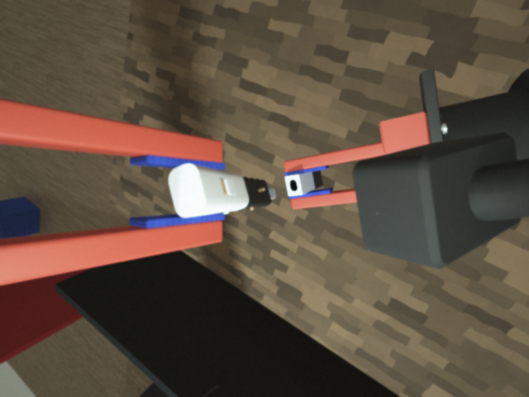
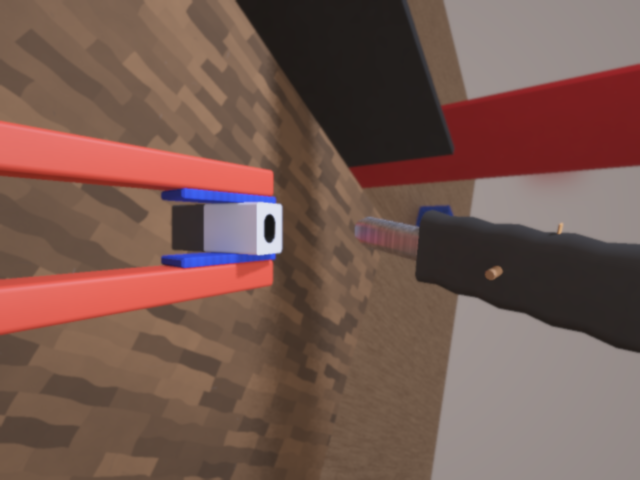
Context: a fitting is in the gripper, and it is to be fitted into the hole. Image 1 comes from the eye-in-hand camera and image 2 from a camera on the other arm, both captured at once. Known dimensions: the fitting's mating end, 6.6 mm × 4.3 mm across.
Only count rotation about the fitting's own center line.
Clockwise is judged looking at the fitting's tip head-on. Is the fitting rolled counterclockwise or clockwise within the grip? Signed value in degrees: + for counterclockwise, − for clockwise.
-17.9
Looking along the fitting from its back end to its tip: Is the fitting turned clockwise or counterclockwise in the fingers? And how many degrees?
Counterclockwise, 17.9 degrees
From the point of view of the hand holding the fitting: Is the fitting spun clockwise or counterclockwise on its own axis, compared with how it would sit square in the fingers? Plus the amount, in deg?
Counterclockwise, 17.9 degrees
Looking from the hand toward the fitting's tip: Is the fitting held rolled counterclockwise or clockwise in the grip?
Counterclockwise
